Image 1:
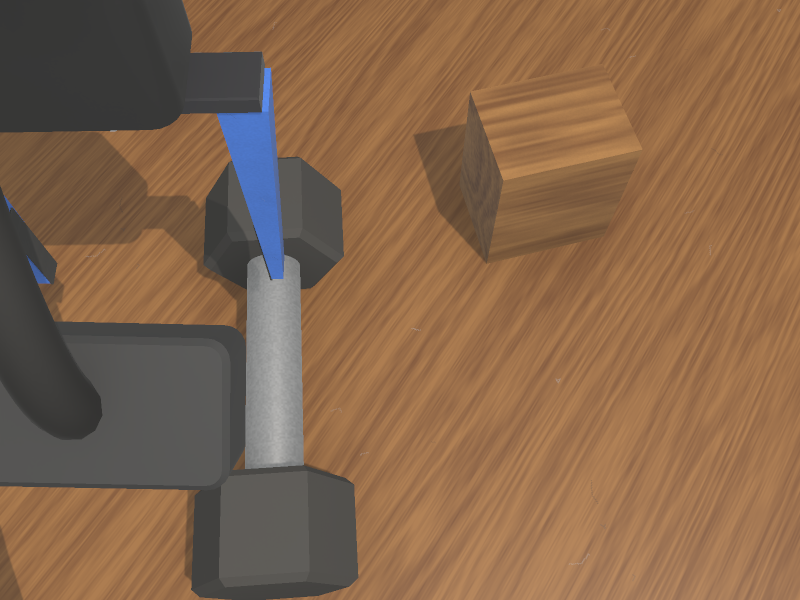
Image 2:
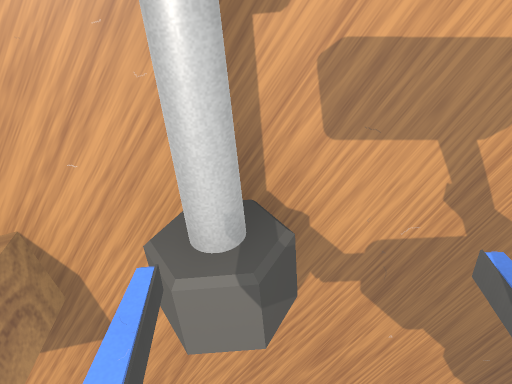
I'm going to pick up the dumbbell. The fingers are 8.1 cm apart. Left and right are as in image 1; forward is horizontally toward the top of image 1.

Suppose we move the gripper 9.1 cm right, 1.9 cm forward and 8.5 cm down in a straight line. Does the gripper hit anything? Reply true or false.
true
